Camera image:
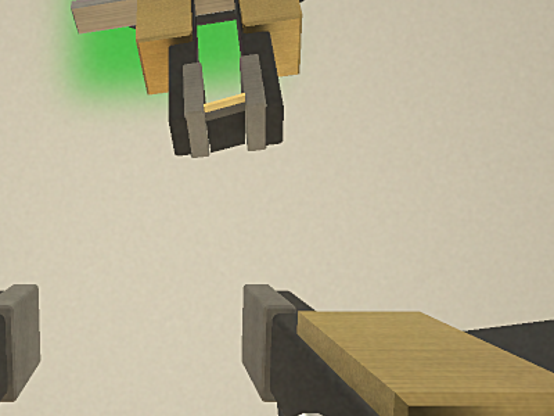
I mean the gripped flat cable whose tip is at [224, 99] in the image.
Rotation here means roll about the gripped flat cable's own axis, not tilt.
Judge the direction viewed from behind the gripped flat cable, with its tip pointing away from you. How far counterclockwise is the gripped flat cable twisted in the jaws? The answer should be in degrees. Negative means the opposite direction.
-9

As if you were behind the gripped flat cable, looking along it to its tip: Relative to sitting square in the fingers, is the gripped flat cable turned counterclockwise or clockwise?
clockwise
